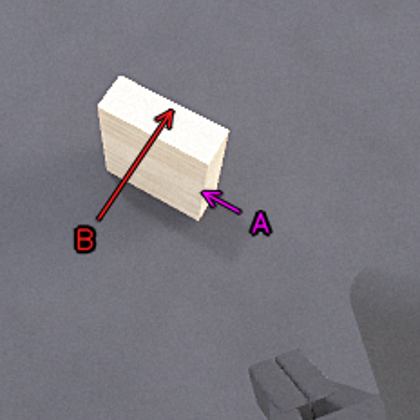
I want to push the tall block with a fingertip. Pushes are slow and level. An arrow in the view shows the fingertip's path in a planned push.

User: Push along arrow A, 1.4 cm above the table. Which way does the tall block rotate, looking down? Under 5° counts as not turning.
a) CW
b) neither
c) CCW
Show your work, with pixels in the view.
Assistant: The push goes from (239, 211) to (203, 192).
In the view, it goes mostly left.
The center of mass is at (161, 152). Projected to the push's height, it's at (161, 169).
The push's line passes through the center of mass.
Pushing left, through the center of mass, slides it with almost no turn.
Answer: b
